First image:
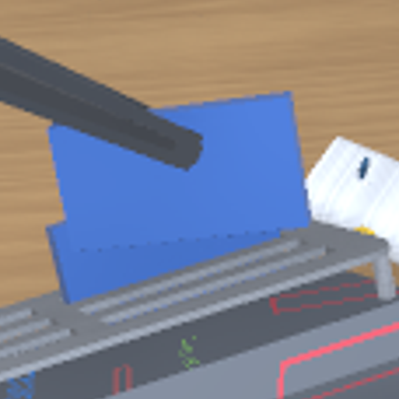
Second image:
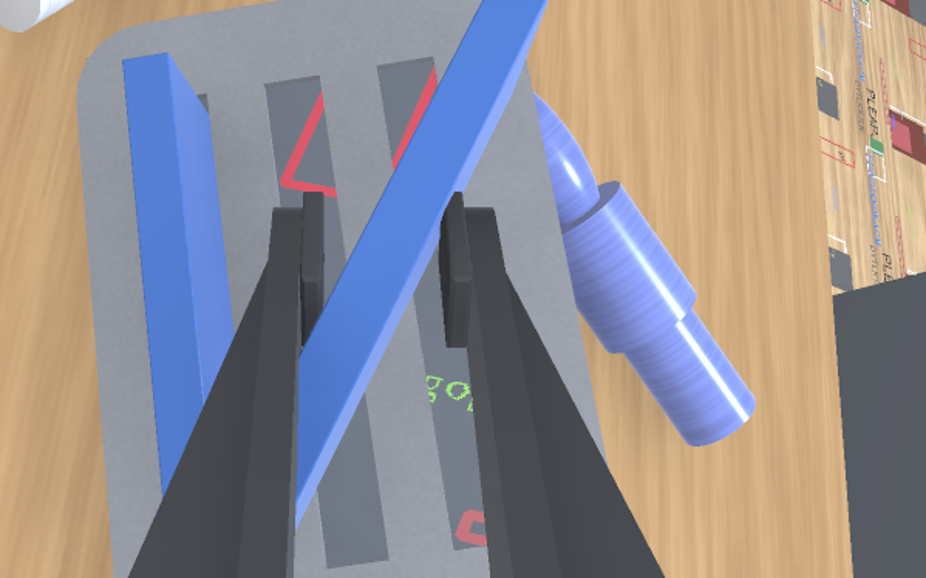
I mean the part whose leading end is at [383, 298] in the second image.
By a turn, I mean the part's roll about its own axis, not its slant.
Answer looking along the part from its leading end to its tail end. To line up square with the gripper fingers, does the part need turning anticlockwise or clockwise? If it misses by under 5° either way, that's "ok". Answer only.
Clockwise
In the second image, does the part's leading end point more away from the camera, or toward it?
Away
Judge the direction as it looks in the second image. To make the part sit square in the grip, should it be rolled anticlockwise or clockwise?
Anticlockwise
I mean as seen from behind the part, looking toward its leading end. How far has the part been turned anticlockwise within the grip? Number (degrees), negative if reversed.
-27
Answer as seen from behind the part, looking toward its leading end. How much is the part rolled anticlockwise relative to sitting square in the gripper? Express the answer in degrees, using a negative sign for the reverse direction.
-27
